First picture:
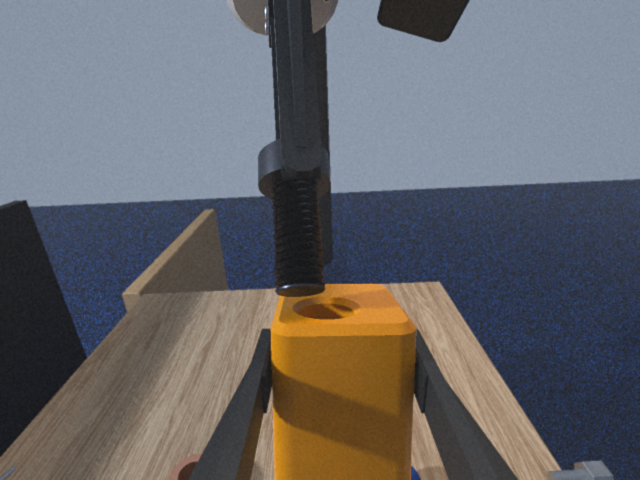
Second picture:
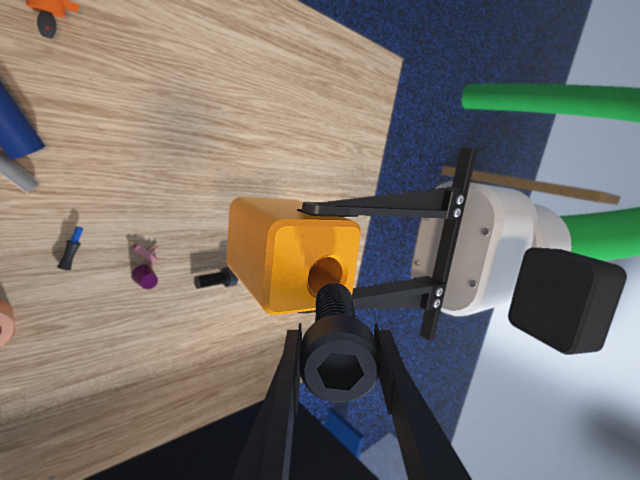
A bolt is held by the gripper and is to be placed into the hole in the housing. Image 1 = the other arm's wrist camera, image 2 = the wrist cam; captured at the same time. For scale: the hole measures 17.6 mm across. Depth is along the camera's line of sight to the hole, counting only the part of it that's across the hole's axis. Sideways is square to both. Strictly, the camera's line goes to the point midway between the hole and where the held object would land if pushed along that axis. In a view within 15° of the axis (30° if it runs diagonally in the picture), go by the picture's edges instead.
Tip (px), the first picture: [300, 292]
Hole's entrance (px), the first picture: [326, 307]
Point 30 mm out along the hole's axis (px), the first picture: [326, 211]
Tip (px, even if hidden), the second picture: [333, 298]
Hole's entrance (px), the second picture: [327, 277]
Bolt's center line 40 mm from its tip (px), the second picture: [338, 354]
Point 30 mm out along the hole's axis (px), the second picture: [368, 305]
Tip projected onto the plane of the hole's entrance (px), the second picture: [327, 294]
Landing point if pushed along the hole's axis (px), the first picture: [300, 308]
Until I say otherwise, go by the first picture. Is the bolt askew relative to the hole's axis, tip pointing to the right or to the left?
Right
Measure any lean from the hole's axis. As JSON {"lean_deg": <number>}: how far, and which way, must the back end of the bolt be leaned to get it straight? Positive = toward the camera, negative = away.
{"lean_deg": 28}
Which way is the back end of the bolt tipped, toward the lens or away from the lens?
Away from the lens
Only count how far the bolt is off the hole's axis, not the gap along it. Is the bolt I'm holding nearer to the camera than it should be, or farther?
It's nearer than it should be.
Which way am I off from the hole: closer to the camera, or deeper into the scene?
Closer to the camera.
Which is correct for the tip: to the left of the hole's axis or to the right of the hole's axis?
Left
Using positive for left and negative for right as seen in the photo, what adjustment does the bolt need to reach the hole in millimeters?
-8 mm
